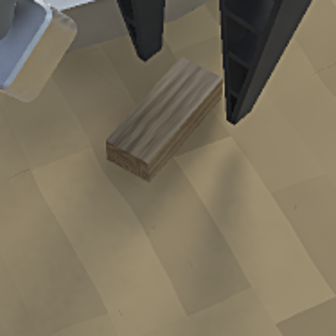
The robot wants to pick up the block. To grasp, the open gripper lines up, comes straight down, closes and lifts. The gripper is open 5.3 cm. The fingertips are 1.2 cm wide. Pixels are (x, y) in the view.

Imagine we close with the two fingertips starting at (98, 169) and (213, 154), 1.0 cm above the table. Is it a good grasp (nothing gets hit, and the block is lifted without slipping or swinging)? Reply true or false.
false
